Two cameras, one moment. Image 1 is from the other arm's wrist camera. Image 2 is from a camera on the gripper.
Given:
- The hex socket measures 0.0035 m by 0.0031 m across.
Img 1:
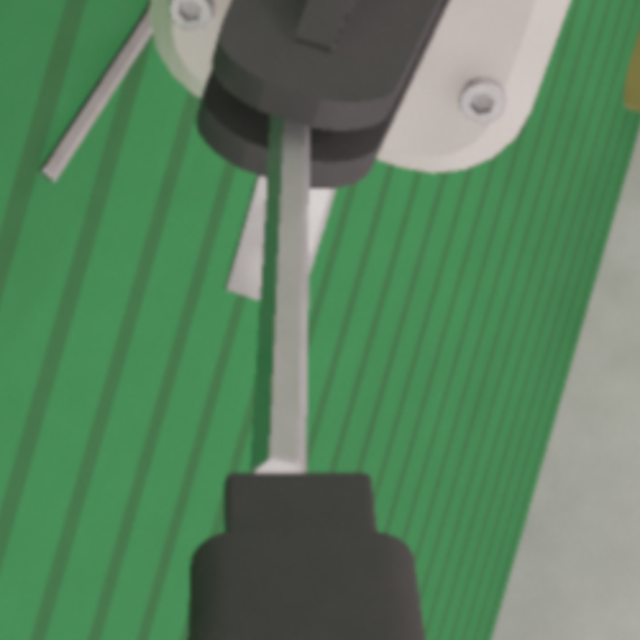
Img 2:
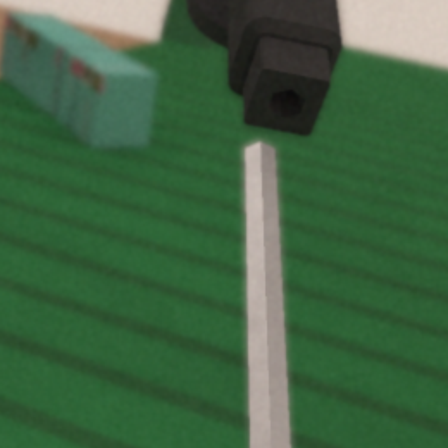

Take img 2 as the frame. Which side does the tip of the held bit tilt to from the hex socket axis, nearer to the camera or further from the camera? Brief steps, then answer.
If it were straight, the held bit would be seen about 44° from end-on
It's seen about 41° from end-on
Its tail end leans 44 - 41 = 3° nearer to the camera, so its tip points further from the camera
Answer: Further
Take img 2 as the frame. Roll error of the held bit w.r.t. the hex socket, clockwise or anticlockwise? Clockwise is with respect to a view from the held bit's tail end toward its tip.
Anticlockwise
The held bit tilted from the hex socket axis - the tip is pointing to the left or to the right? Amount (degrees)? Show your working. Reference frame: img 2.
Tip at (259, 153)
20 mm back along its center line: (266, 339)
If it were straight, that would be at (264, 347)
The difference has a component of 2.6 px to the right
At about 14.04 px/mm, that's 2.6 / 14.04 = 0.2 mm
Its tail end leans asin(0.2 / 20) = 1° that way, so its tip points to the left
Answer: Left, 1°
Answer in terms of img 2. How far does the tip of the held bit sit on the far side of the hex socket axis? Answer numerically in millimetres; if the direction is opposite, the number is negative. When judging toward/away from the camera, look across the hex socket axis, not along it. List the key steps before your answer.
Img 2: tip at (259, 153), hex socket at (286, 103)
Img 1: tip at (277, 478), hex socket at (297, 526)
Let g be the gap along the axis, d the offset away from img 2's camera, and s the offset to the right in img 2
s ≈ -2.5 mm
In img 2 it looks 4.1 mm out along the axis: 0.66 g + 0.75 d + 0.01 s = 4.1
In img 1 it looks -0.9 mm across the axis (right is positive): -0.94 d + 0.35 s = -0.9
Solving: g = 6.2 mm, d = 0.0 mm
Answer: 0.0
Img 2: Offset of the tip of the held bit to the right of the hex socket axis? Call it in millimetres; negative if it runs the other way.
-2.5
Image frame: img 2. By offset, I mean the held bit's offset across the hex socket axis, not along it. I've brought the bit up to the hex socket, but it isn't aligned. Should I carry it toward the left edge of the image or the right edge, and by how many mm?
The right edge, 2.5 mm
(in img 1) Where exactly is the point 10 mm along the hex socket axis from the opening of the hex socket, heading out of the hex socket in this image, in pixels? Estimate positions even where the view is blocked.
(291, 396)
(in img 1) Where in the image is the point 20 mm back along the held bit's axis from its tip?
(285, 267)
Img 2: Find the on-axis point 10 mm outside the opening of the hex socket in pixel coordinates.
(290, 183)
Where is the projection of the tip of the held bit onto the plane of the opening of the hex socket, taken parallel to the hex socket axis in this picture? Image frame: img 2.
(258, 104)
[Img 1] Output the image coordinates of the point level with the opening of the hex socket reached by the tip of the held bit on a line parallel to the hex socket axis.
(280, 564)
